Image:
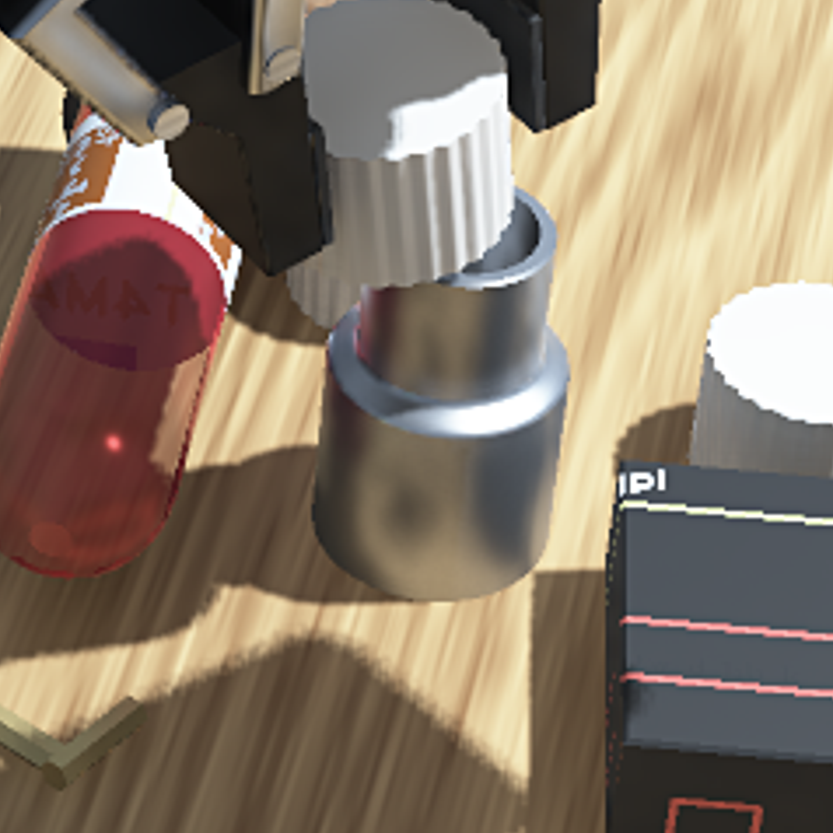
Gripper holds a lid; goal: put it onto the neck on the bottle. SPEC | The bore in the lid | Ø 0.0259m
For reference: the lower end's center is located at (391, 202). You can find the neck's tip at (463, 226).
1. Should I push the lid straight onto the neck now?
Not yet. Swing the lid's back end 7° right and 8° away from the camera, pivoting on its lower end. Shift the lid 9 mm right and 9 mm away from the camera. Then push it straight on.
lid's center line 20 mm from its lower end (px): (381, 81)
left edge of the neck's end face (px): (372, 216)
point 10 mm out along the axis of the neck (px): (470, 162)
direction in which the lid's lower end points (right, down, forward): [0.08, 0.75, 0.66]
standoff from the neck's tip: 9 mm
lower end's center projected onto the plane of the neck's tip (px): (385, 260)
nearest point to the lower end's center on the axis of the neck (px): (469, 168)
